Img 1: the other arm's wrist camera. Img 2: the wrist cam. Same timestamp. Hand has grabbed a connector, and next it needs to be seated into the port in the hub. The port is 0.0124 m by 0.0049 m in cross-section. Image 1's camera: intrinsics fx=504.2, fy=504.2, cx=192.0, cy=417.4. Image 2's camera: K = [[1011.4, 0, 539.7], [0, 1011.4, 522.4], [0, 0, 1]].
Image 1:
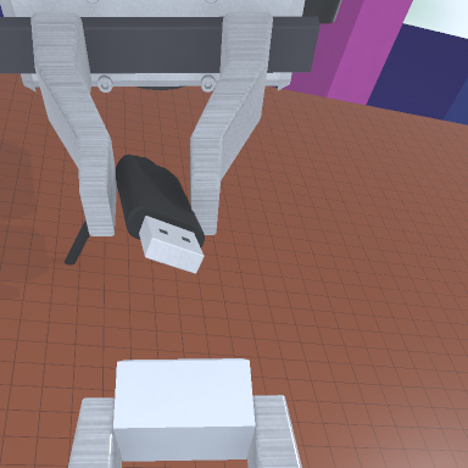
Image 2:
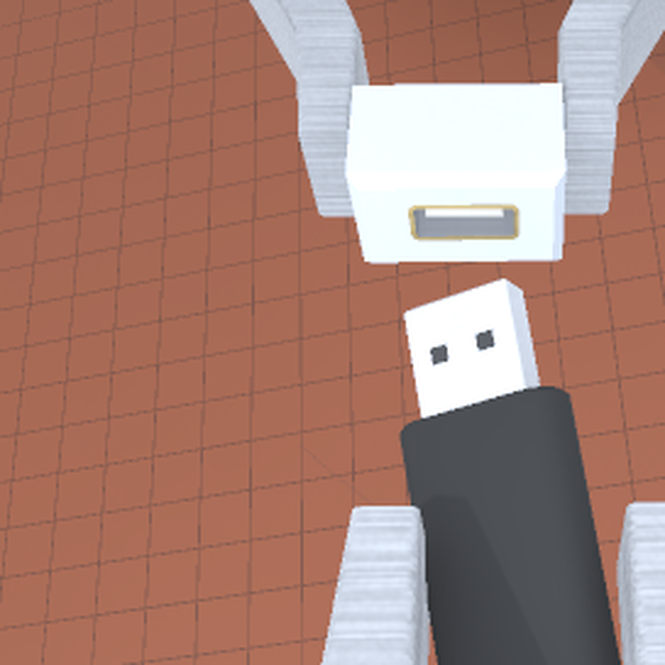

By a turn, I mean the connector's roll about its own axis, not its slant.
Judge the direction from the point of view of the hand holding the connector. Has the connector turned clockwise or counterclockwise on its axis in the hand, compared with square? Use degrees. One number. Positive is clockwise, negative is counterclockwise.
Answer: -23.8
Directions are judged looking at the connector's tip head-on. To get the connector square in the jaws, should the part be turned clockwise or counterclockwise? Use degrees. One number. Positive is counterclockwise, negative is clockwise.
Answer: 23.8
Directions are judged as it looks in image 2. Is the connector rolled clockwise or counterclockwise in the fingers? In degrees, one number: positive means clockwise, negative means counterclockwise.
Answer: -23.8
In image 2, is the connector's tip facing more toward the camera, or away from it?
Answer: Away
